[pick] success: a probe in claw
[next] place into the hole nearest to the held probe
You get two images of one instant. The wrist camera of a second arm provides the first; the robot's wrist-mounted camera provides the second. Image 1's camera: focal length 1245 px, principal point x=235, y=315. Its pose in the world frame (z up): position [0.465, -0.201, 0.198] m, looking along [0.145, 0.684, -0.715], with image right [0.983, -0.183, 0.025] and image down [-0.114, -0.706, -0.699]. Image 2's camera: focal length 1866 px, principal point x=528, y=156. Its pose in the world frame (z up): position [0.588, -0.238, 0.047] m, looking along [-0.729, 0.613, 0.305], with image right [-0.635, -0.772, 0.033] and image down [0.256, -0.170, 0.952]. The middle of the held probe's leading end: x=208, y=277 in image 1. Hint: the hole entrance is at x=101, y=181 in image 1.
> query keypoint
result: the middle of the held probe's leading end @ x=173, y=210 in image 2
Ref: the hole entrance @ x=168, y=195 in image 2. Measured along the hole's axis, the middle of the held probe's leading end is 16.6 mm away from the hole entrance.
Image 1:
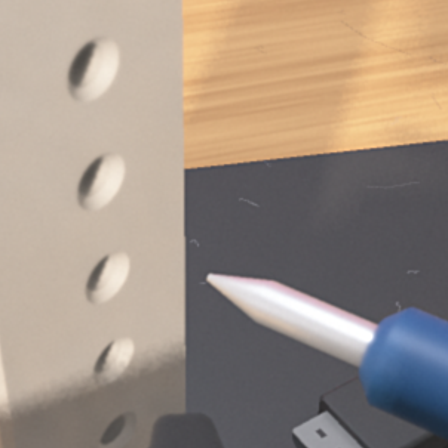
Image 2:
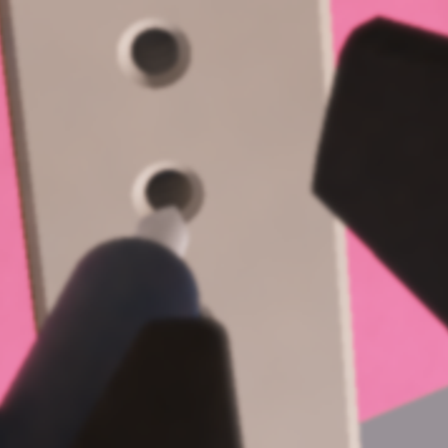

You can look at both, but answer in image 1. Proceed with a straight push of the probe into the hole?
Not yet. Swing the probe's back end 8.9° toward the bottom of the picture and 7.0° nearer to the camera, pivoting on its tip. Move the probe 0.0024 m toward the top of the picture and 0.0031 m nearer to the camera. Then guide it straight in.
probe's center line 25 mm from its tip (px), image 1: x=417, y=367
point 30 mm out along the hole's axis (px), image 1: x=305, y=312
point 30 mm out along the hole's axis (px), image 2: x=185, y=300
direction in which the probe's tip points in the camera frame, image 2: [-0.03, -0.31, 0.95]
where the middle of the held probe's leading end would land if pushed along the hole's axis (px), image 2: x=164, y=158
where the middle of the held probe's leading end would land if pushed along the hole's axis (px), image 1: x=103, y=208
